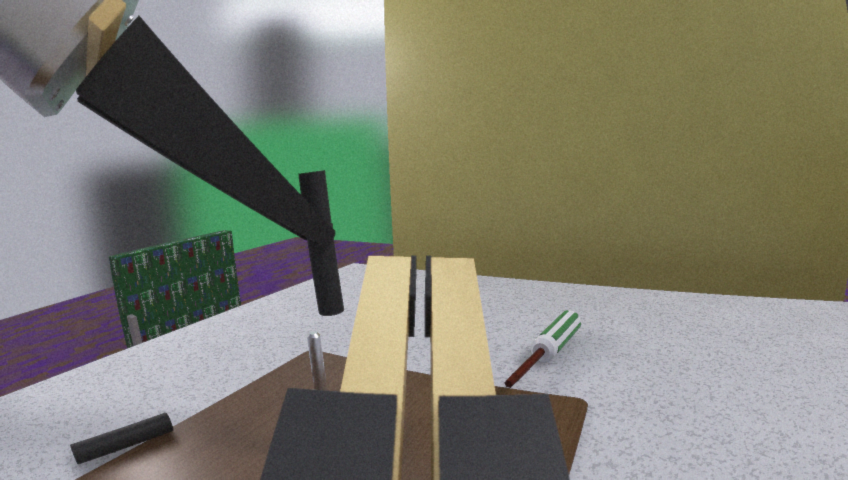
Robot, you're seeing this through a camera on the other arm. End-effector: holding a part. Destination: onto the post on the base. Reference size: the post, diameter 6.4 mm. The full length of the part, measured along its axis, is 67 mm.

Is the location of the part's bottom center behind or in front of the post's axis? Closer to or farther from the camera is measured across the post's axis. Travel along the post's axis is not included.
Behind
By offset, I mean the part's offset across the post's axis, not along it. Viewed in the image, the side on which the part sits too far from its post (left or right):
Right
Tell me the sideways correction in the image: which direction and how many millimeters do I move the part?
Left, 10 mm
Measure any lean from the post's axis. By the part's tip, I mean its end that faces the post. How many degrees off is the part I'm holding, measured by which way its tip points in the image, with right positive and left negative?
3°
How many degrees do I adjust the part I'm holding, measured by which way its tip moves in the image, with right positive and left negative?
-3°
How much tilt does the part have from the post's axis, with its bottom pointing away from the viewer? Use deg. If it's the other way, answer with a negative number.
-1
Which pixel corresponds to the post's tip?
(313, 332)
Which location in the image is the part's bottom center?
(331, 311)
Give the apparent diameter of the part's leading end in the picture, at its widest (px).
26
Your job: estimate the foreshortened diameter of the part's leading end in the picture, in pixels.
8
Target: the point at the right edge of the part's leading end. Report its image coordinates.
(344, 309)
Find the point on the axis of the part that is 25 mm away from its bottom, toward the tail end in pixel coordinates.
(323, 261)
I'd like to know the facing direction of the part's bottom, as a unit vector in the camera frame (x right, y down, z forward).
[0.10, 0.98, 0.18]
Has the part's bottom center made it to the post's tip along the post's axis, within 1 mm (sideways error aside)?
No
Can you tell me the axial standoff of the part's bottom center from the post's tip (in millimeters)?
7
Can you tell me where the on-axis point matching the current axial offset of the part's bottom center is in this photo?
(311, 318)
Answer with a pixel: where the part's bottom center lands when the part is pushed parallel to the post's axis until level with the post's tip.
(333, 325)
